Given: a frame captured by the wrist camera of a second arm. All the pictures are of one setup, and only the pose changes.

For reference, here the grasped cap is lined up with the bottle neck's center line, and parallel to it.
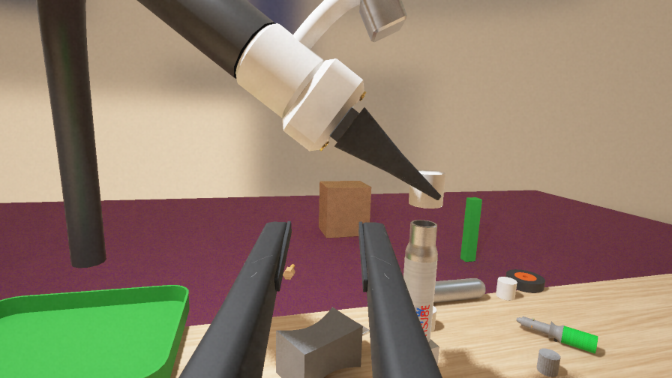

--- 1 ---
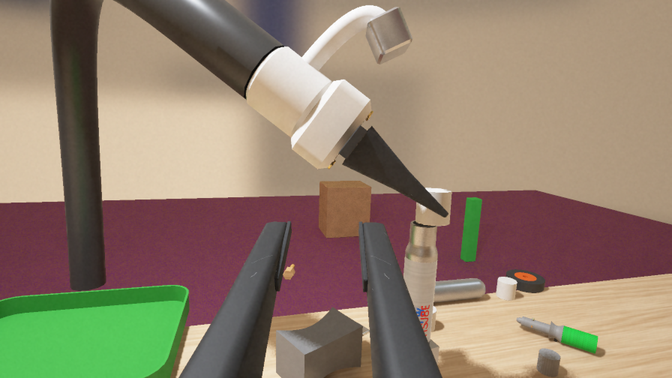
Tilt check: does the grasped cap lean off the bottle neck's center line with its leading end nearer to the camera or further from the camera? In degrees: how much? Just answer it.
nearer, 4°

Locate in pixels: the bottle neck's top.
x=423, y=223

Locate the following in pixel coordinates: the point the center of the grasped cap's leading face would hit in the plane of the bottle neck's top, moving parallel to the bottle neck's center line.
x=432, y=224

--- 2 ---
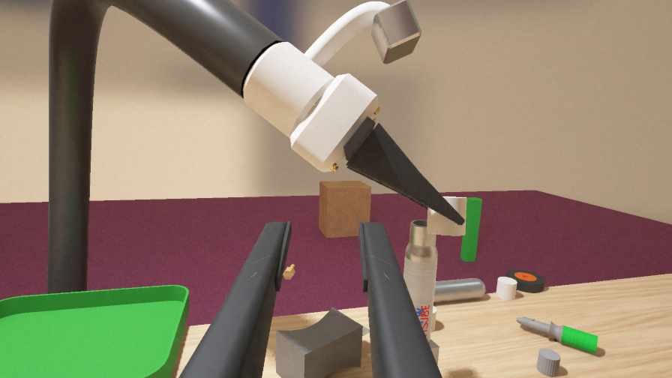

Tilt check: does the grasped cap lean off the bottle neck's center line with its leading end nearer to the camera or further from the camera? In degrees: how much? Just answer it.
nearer, 10°

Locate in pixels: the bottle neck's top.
x=423, y=223

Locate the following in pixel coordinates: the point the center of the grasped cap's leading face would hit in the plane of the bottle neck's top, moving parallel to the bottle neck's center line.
x=445, y=236

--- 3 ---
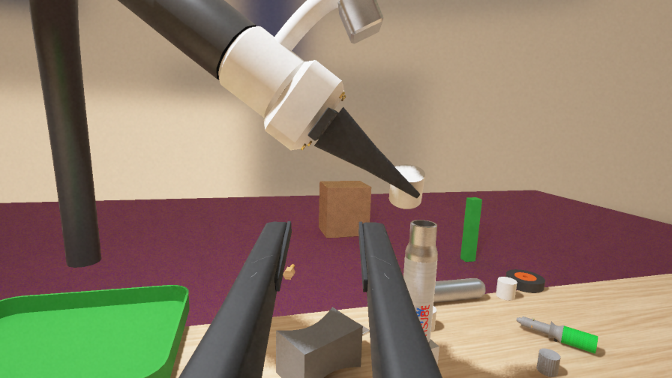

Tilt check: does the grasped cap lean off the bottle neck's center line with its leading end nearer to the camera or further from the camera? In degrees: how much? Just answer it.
further, 24°

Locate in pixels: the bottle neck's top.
x=423, y=223

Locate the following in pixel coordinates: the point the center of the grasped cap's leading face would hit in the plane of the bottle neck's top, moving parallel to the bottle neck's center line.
x=403, y=218

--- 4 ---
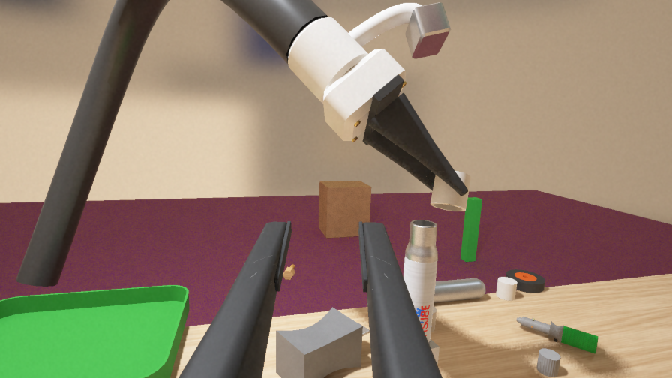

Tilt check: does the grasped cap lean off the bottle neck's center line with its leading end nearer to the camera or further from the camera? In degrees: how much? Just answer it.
nearer, 23°

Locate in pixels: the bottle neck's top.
x=423, y=223

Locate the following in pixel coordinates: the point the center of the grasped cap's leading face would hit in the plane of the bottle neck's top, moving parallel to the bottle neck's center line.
x=445, y=227

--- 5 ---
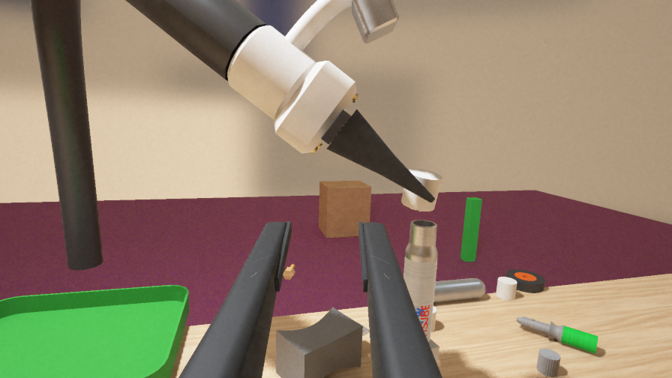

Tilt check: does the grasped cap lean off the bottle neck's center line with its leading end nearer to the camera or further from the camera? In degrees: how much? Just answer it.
further, 7°

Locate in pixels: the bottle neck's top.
x=423, y=223

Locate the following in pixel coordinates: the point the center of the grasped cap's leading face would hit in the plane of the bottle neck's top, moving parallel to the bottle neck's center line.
x=416, y=223
